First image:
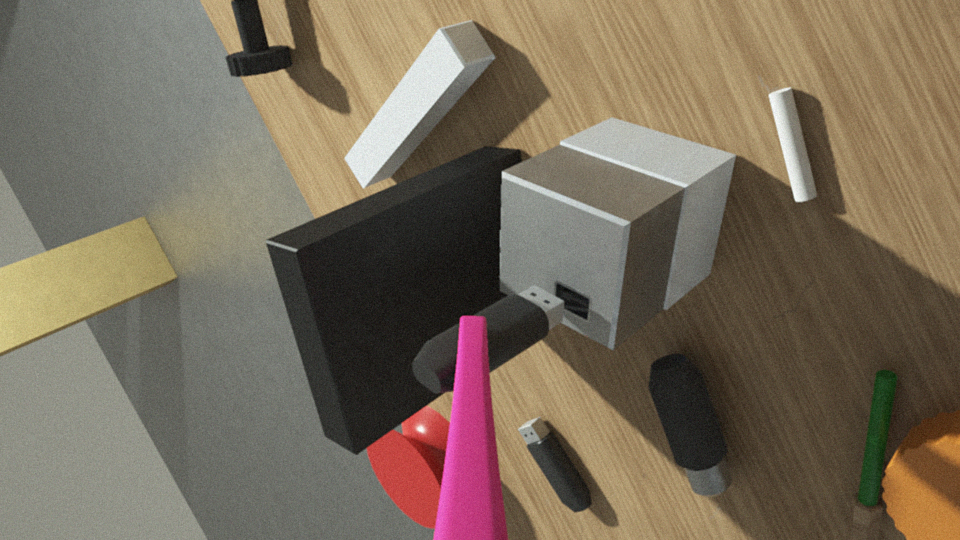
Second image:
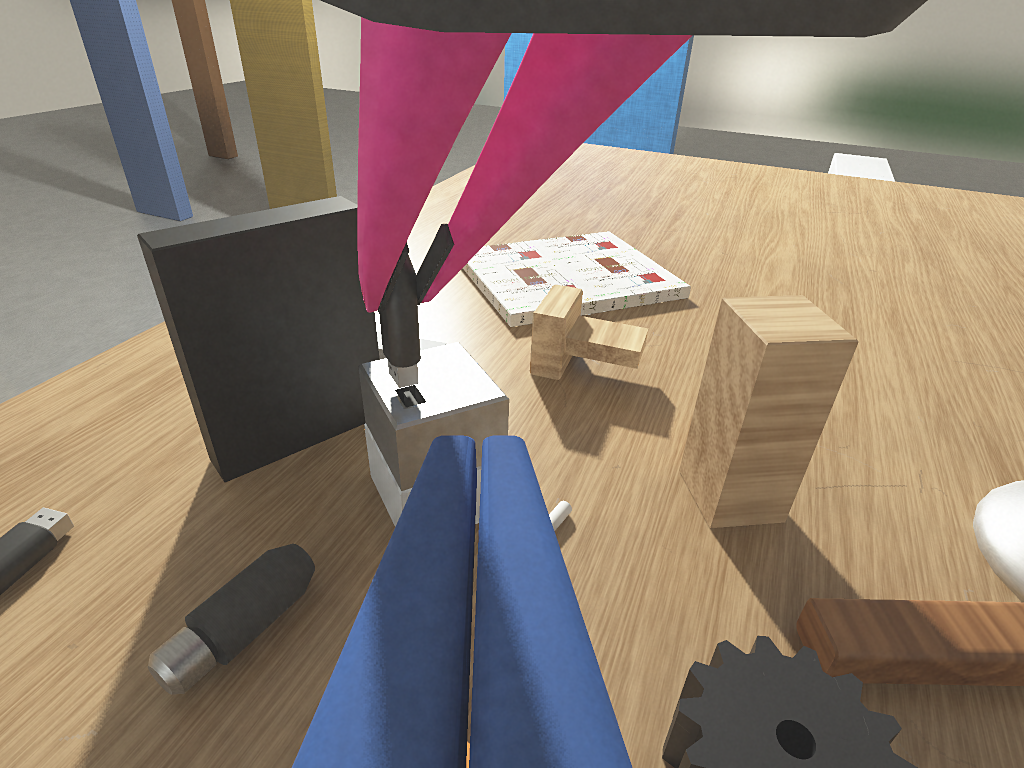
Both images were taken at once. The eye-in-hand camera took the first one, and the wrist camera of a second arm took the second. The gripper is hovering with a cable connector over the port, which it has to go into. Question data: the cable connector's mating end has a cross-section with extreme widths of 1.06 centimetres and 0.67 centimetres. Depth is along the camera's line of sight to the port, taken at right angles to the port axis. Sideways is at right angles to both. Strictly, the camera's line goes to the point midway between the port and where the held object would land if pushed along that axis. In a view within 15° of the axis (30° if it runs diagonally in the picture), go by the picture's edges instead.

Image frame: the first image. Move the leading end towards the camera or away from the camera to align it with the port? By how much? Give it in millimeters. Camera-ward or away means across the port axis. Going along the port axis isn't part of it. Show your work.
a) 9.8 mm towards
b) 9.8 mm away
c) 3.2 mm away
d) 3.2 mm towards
The first image: leading end at (548, 302), port at (571, 301)
The second image: leading end at (403, 378), port at (410, 396)
Let g be the gap along the axis, d the offset away from the first image's camera, and s the offset downward in the first image
s ≈ -3.2 mm
In the first image it looks 5.3 mm out along the axis: 0.74 g + 0.68 d + 0.01 s = 5.3
In the second image it looks -1.8 mm across the axis (right is positive): -0.93 d - 0.37 s = -1.8
Solving: g = 4.3 mm, d = 3.2 mm
=> d
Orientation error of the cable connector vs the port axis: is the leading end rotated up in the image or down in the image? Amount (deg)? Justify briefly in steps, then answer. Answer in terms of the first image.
Leading end at (548, 302)
30 mm back along its center line: (468, 351)
If it were straight, that would be at (471, 355)
The difference has a component of 5.4 px up in the image
At about 4.12 px/mm, that's 5.4 / 4.12 = 1.3 mm
Its tail end leans asin(1.3 / 30) = 2° that way, so its leading end points down in the image
=> down, 2°
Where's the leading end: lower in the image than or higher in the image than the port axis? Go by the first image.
higher
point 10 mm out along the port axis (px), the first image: (548, 317)
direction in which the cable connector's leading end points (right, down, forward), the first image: [0.71, -0.37, 0.59]
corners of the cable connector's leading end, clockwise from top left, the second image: (388, 373), (407, 369), (419, 384), (399, 388)
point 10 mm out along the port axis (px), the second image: (408, 370)
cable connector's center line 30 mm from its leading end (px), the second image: (396, 293)
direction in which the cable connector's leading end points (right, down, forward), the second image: [-0.02, 0.86, 0.52]
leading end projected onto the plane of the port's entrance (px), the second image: (404, 389)
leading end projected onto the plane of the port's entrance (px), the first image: (558, 296)
